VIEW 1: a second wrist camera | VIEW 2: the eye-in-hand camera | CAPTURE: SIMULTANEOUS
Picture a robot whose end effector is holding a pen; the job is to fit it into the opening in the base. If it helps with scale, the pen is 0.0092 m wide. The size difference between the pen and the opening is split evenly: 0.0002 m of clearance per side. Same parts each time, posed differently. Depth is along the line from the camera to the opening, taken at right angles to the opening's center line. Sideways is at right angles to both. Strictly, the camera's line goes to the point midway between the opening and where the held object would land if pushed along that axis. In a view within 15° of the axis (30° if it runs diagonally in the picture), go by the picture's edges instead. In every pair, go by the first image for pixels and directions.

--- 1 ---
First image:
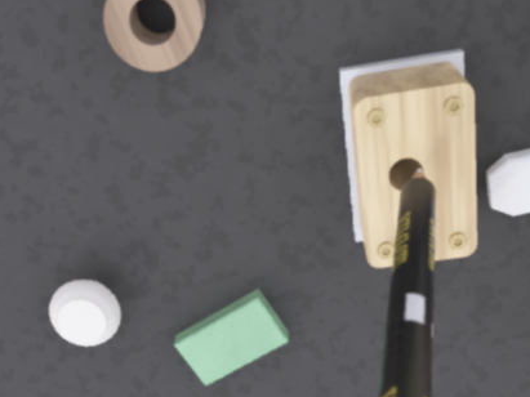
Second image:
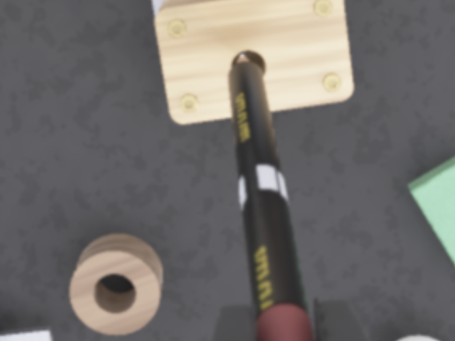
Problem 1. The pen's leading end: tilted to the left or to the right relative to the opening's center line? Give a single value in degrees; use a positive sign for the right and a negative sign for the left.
+9

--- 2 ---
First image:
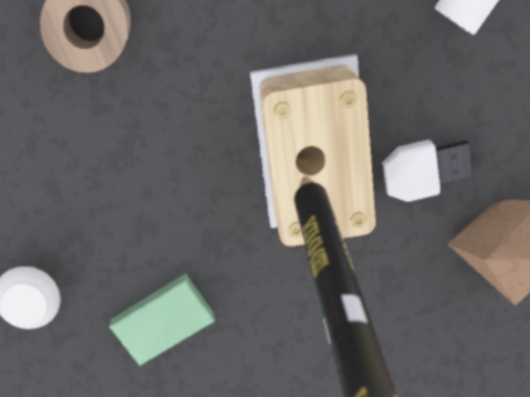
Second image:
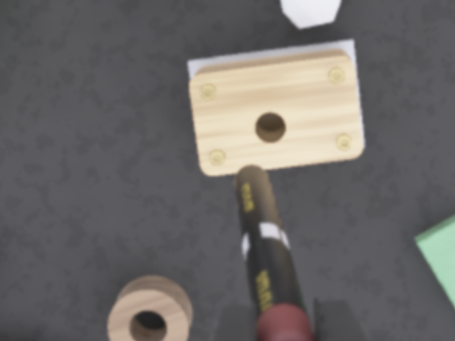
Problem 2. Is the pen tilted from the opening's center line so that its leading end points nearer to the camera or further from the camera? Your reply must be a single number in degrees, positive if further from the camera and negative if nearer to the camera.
-4

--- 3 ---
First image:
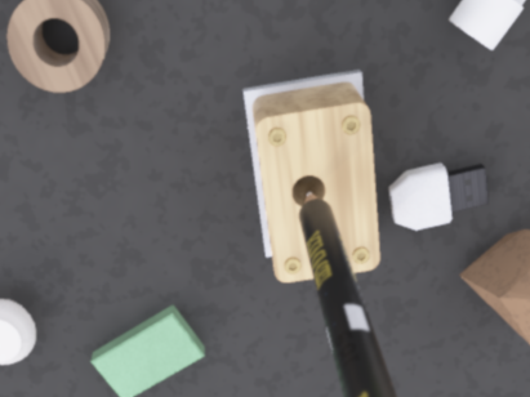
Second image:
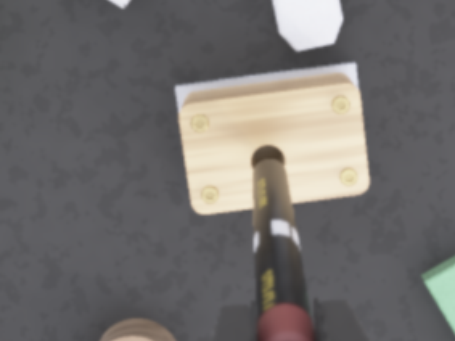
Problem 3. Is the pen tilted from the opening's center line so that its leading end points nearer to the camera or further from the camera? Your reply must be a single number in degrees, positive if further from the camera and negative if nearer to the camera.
0
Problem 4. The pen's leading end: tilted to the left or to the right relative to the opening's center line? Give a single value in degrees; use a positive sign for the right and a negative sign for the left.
0

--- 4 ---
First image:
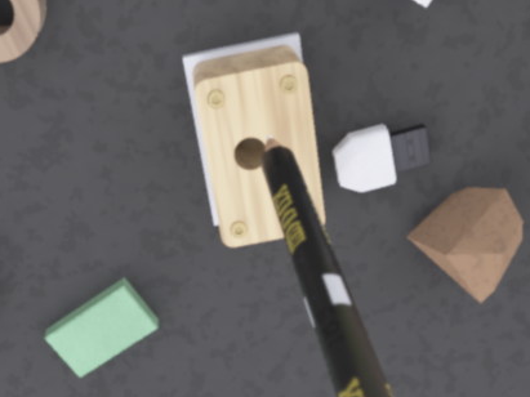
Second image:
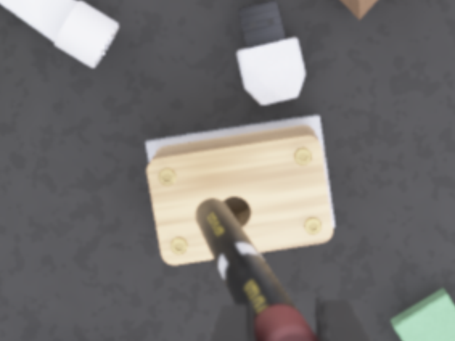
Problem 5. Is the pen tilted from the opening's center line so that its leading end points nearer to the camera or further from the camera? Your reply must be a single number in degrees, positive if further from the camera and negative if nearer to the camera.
-8
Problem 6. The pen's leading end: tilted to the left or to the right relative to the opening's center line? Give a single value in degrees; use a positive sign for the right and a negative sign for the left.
0
